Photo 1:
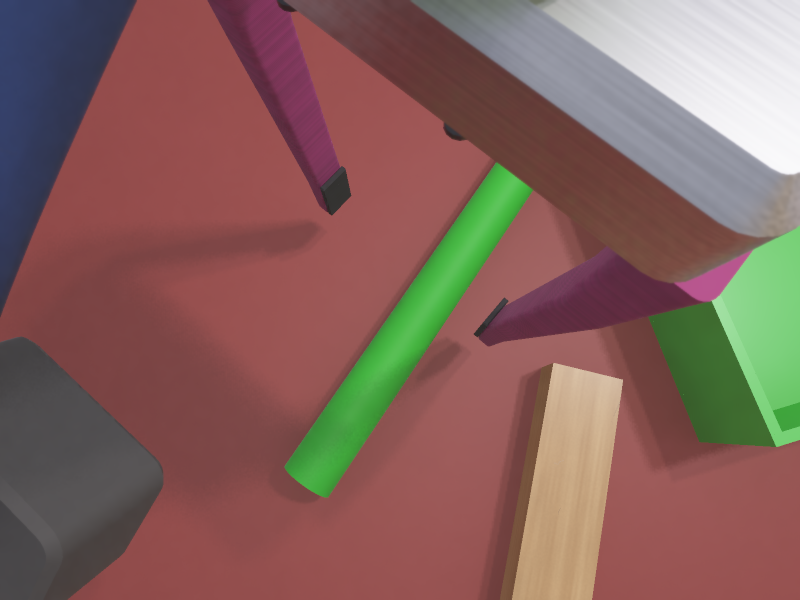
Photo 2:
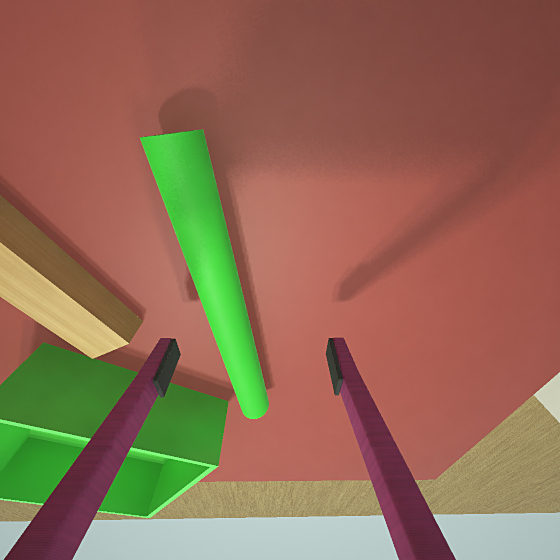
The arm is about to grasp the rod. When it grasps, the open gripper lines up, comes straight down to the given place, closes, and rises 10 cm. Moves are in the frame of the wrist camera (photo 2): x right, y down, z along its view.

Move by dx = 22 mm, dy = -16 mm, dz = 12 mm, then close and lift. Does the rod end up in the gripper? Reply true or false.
false

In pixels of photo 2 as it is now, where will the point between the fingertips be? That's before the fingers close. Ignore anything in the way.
[294, 310]

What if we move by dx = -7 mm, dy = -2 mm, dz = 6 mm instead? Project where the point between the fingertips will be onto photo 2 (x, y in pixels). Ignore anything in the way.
[241, 338]

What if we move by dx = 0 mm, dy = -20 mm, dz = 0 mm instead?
[253, 306]

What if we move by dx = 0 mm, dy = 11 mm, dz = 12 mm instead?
[255, 359]

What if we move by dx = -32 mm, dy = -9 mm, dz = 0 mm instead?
[189, 327]
